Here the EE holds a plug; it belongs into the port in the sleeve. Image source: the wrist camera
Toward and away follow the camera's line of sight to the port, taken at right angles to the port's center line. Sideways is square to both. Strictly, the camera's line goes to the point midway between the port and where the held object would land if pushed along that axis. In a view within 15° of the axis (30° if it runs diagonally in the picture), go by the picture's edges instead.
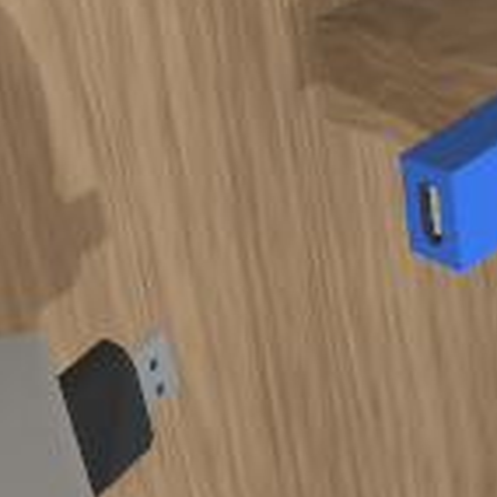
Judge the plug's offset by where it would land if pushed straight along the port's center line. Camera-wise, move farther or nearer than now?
Nearer

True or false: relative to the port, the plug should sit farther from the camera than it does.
False
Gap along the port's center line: 34.5 mm
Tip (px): (167, 356)
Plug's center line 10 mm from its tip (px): (110, 407)
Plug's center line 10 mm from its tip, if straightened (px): (103, 397)
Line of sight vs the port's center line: 50 deg
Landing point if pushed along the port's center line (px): (357, 232)
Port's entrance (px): (430, 213)

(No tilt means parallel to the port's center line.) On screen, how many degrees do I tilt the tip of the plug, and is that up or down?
7°, down

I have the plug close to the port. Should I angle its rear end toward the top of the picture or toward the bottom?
Top

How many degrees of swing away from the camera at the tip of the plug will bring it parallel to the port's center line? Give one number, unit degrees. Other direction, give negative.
-1
